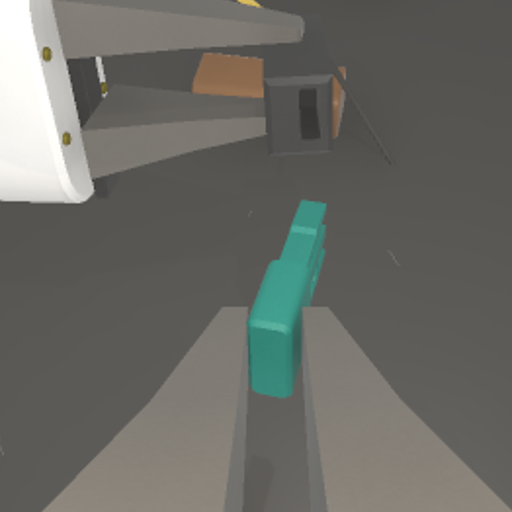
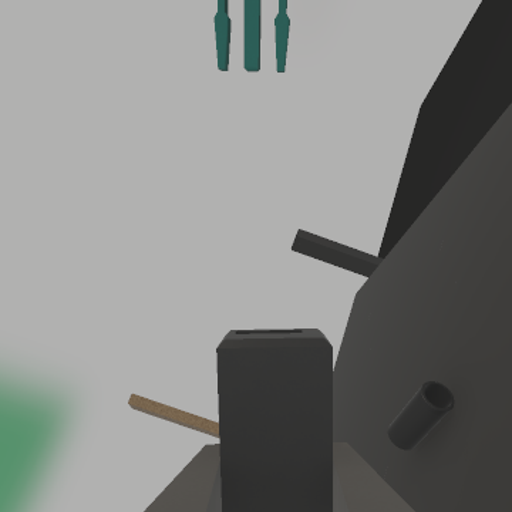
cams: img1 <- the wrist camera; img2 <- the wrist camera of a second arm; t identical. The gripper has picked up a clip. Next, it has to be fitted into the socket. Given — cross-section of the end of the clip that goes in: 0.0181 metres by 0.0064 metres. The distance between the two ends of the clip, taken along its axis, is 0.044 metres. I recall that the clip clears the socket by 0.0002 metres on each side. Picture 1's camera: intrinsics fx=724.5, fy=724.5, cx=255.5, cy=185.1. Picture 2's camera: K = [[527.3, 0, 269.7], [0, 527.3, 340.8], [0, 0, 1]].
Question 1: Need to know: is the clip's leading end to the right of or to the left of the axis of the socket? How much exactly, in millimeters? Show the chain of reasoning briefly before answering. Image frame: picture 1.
Tip at [313, 227], socket at [310, 114]
Gap along the axis ≈ 66.5 mm
Pushed straight in, it lands at [300, 107]
Its miss has a component of 8.5 px left
Scale that way ≈ 3.08 px/mm
Offset = 8.5 / 3.08 = 2.8 mm
Answer: 2.8 mm left

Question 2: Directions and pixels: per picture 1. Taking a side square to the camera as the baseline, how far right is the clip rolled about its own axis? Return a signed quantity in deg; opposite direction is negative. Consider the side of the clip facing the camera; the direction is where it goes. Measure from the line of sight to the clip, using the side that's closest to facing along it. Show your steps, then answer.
Across its tip, its midline runs from [300, 225] to [325, 229]
Square to the camera, that would run from [301, 223] to [325, 231]
So it's rolled about 13° left
Answer: -13

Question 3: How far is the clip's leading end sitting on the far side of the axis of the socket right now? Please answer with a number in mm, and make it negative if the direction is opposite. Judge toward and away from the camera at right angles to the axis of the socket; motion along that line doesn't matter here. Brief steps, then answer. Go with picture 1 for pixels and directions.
Picture 1: tip at [313, 227], socket at [310, 114]
Picture 2: tip at [251, 70], socket at [268, 331]
Let g be the gap along the axis, d the offset away from picture 1's camera, and s the offset to the right in picture 1
s ≈ -2.8 mm
In picture 1 it looks 27.8 mm out along the axis: 0.46 g + 0.89 d + 0.01 s = 27.8
In picture 2 it looks 65.6 mm out along the axis: 0.99 g + 0.01 d + 0.13 s = 65.6
Solving: g = 66.7 mm, d = -3.2 mm
Answer: -3.2

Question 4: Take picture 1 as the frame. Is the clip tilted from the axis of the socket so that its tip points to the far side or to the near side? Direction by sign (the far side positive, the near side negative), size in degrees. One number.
-2

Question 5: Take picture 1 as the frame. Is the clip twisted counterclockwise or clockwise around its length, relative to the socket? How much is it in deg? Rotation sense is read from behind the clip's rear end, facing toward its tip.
2° clockwise

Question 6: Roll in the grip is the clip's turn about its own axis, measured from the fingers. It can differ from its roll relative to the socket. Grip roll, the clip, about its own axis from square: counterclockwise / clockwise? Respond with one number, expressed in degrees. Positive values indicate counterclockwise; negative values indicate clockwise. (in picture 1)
0

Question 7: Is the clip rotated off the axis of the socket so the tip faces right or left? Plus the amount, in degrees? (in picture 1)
15° right
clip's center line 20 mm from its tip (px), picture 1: [295, 282]
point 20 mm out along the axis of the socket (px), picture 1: [313, 144]
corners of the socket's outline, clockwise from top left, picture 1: [298, 89], [320, 88], [321, 138], [300, 140]
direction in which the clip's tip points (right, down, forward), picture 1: [0.26, -0.57, 0.77]
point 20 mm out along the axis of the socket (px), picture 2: [267, 258]
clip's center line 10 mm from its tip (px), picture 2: [252, 24]
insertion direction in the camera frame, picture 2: [0.02, 0.99, 0.15]
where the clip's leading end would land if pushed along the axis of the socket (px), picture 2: [257, 333]

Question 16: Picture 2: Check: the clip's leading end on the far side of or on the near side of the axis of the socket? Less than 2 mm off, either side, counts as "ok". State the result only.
near side
